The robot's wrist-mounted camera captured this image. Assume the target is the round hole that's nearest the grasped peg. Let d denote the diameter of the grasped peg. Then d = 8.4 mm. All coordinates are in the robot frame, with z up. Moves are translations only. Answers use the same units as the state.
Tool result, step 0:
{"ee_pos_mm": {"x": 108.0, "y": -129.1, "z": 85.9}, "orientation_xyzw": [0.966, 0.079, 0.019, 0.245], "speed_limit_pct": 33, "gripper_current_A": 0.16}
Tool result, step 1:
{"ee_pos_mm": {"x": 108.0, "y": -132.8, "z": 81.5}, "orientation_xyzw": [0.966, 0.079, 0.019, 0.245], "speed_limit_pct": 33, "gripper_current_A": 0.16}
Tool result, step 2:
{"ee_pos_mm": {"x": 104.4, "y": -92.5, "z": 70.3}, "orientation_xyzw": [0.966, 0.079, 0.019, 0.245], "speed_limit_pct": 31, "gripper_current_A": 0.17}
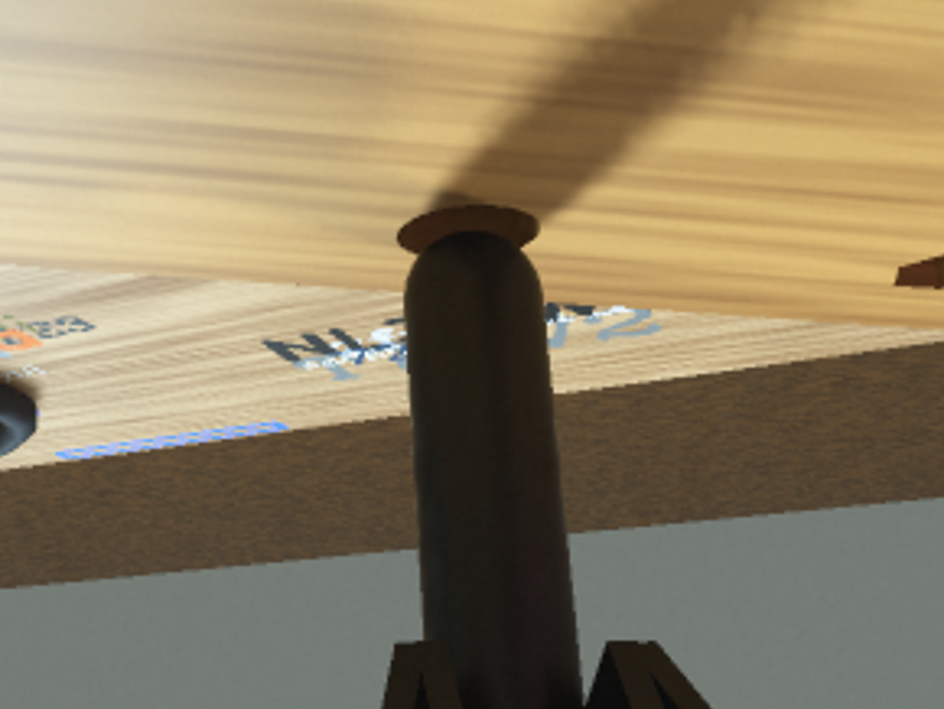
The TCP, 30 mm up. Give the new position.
{"x": 104.4, "y": -92.5, "z": 100.3}
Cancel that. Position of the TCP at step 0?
{"x": 108.0, "y": -129.1, "z": 85.9}
